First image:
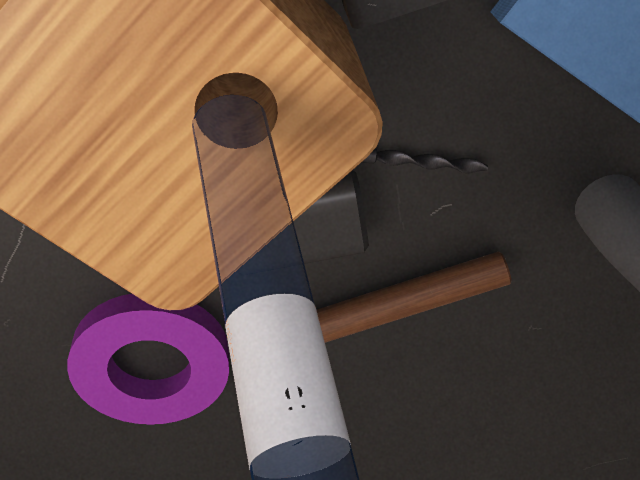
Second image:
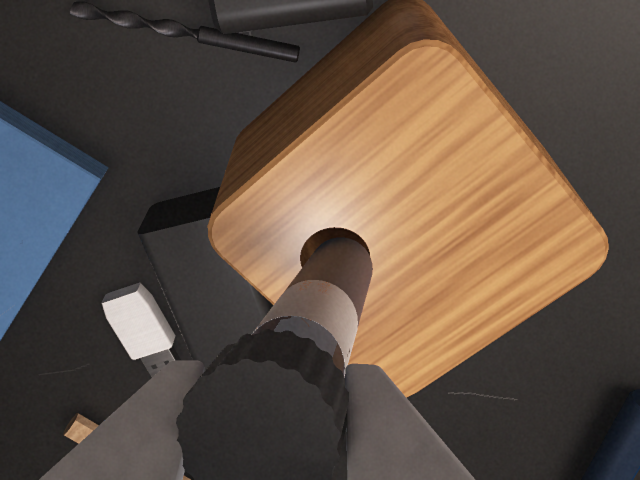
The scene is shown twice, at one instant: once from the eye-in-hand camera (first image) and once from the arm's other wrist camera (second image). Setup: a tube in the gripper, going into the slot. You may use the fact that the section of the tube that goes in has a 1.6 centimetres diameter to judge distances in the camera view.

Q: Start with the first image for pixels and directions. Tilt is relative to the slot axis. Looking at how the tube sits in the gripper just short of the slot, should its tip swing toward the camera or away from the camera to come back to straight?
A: Its tip should swing 17.7° away from the camera.
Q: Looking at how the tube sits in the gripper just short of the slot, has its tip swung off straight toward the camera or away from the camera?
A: Its tip has swung 17.7° toward the camera.
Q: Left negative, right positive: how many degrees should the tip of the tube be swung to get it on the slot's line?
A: 8.2°
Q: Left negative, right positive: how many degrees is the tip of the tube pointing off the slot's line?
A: -8.2°
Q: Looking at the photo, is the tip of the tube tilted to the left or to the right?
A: To the left.
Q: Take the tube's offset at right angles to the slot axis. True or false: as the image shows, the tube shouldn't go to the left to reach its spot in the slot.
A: True
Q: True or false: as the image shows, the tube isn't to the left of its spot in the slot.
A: False
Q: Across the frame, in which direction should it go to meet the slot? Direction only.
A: right
